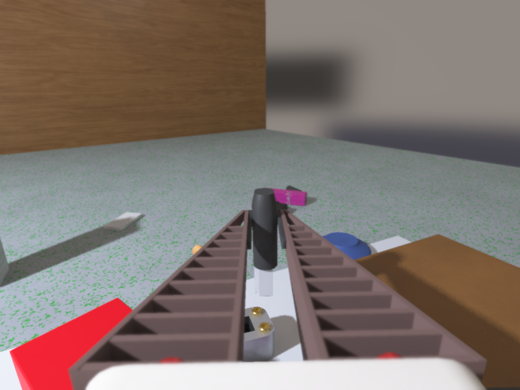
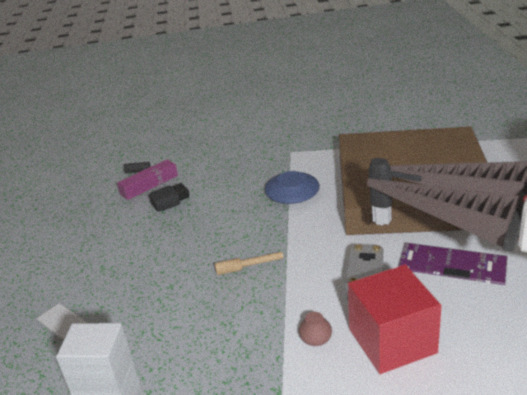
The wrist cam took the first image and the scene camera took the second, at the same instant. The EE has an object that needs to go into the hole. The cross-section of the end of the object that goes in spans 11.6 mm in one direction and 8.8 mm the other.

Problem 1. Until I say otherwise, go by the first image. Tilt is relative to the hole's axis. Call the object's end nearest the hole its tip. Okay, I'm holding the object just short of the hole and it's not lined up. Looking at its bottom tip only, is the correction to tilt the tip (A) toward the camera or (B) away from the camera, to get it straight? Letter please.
B

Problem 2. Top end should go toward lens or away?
toward

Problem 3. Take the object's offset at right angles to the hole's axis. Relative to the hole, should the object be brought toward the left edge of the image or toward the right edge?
It should be brought toward the left edge.

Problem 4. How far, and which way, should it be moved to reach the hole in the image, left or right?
10.9 mm left

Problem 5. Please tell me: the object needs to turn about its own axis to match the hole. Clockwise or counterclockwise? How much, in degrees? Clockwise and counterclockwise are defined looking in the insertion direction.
17° counterclockwise

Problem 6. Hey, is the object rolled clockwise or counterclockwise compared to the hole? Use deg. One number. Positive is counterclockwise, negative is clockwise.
-17

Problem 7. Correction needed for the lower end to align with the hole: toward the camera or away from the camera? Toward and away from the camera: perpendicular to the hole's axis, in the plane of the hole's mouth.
away

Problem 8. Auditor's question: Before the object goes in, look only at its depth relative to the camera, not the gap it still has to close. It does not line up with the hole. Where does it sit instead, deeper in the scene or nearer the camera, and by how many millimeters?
Nearer the camera, 8.0 mm
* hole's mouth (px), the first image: (245, 324)
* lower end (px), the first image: (265, 289)
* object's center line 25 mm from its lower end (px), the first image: (265, 243)
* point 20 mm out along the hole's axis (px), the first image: (244, 293)
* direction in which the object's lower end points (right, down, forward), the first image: [0.02, 0.96, 0.28]
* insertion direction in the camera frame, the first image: [0.01, 0.95, 0.32]
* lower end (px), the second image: (382, 220)
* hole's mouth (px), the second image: (367, 255)
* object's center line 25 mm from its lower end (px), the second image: (380, 192)
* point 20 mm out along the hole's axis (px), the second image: (366, 234)
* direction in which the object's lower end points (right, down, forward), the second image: [0.14, 0.83, 0.54]
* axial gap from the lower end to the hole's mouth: 27.6 mm
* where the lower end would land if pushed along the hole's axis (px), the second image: (382, 249)
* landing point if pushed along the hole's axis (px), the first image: (266, 334)
